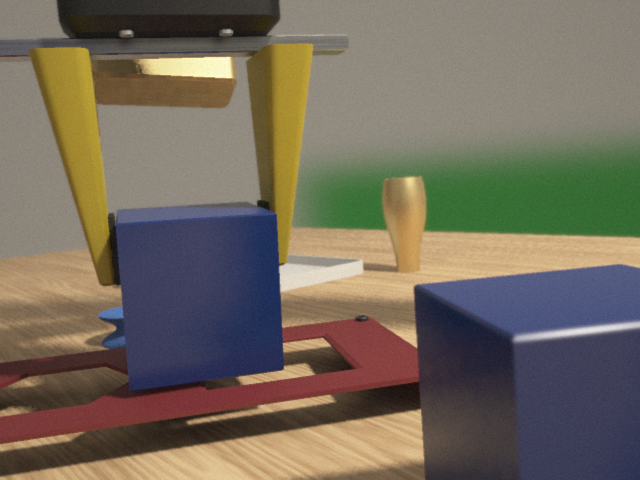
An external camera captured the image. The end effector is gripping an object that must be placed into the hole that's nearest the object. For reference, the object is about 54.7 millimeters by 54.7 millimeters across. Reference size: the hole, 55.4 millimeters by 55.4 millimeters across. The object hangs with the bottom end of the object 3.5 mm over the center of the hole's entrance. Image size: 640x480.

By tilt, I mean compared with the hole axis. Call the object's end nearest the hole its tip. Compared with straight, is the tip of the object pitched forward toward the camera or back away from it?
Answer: The tip is pitched back away from the camera.
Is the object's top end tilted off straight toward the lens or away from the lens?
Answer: Toward the lens, 3 degrees.
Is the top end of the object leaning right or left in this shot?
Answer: Right.
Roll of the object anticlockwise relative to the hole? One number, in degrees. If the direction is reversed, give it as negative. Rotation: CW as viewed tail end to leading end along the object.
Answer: 4
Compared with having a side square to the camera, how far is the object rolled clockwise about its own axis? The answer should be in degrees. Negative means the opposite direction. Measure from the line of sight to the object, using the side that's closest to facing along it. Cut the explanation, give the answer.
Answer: -6
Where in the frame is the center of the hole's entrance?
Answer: [272, 357]
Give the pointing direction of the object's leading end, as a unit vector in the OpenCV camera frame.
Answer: [0.04, 0.99, 0.15]
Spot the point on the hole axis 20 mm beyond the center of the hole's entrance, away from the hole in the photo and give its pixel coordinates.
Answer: [268, 309]
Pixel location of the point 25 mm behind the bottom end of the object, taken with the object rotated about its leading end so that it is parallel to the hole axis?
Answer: [194, 295]
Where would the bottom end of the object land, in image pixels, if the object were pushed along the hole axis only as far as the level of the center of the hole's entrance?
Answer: [201, 366]
